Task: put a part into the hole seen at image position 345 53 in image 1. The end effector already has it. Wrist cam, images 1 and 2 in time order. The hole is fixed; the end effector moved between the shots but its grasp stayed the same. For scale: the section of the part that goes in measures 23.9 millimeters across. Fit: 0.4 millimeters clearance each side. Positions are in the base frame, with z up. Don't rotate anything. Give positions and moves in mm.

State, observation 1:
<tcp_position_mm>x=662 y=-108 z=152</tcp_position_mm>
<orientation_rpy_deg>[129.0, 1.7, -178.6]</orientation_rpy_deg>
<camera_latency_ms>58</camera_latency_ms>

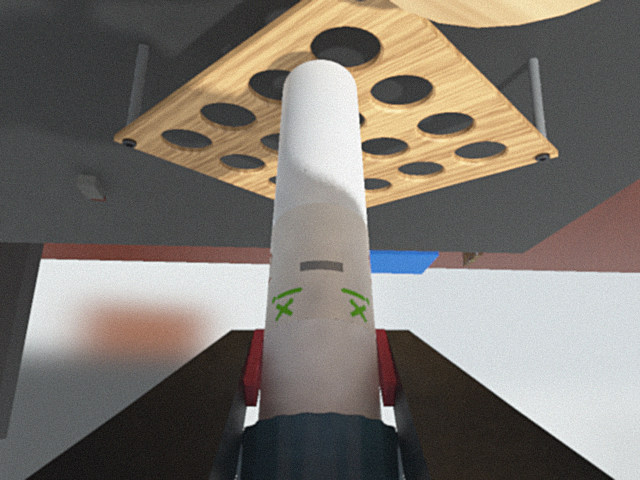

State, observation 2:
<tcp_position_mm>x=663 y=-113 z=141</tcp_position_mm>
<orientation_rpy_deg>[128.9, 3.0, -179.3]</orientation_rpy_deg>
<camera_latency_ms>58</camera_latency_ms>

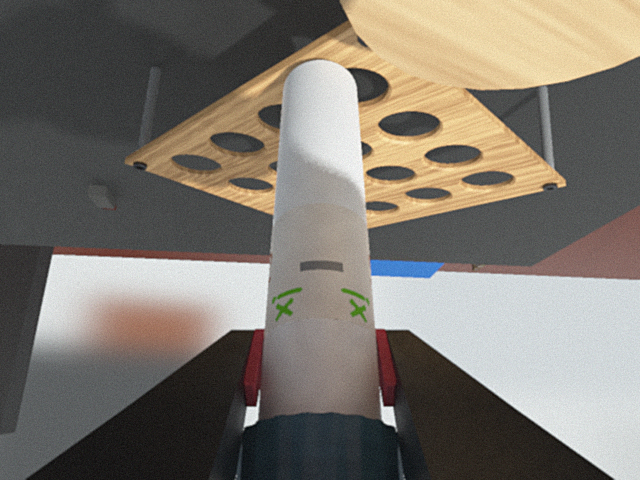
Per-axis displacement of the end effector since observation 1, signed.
x=1 y=-5 z=-11

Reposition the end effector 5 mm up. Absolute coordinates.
x=663 y=-113 z=146
